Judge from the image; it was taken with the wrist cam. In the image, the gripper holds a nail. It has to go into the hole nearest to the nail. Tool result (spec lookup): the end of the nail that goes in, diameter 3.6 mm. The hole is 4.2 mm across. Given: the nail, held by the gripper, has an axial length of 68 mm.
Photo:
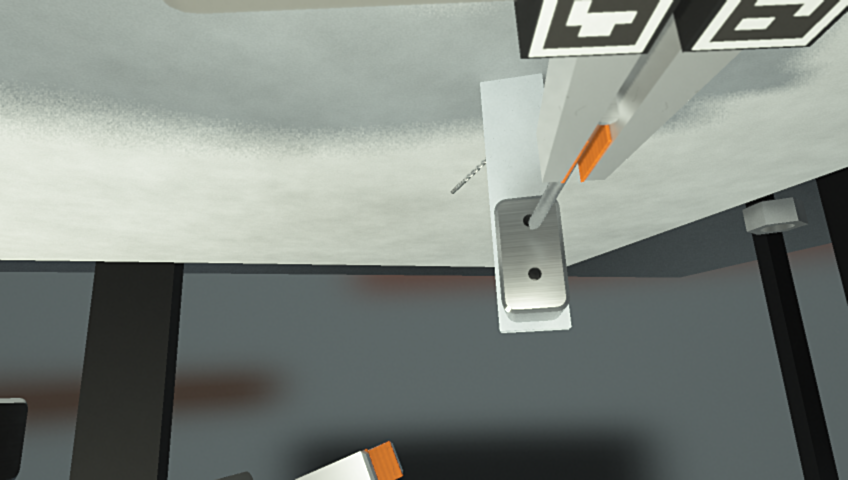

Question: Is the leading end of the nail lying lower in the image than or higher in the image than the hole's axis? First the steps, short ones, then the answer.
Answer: Leading end at [531, 228], hole at [529, 220]
Gap along the axis ≈ 5.1 mm
Pushed straight in, it lands at [530, 232]
Its miss has a component of 12.5 px toward the bottom of the picture
Scale that way ≈ 2.98 px/mm
Offset = 12.5 / 2.98 = 4.2 mm
Final answer: lower

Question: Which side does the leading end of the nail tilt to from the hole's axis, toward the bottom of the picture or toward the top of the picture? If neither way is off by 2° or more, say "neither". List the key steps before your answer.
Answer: Leading end at [531, 228]
30 mm back along its center line: [553, 189]
If it were straight, that would be at [532, 199]
The difference has a component of 8.8 px toward the top of the picture
At about 3.73 px/mm, that's 8.8 / 3.73 = 2.4 mm
Its rear end leans asin(2.4 / 30) = 5° that way, so its leading end points toward the bottom of the picture
Final answer: down

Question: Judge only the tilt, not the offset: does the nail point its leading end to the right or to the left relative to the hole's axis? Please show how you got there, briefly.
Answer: Leading end at [531, 228]
30 mm back along its center line: [553, 189]
If it were straight, that would be at [532, 199]
The difference has a component of 21.5 px to the right
At about 4.03 px/mm, that's 21.5 / 4.03 = 5.3 mm
Its rear end leans asin(5.3 / 30) = 10° that way, so its leading end points to the left
Final answer: left
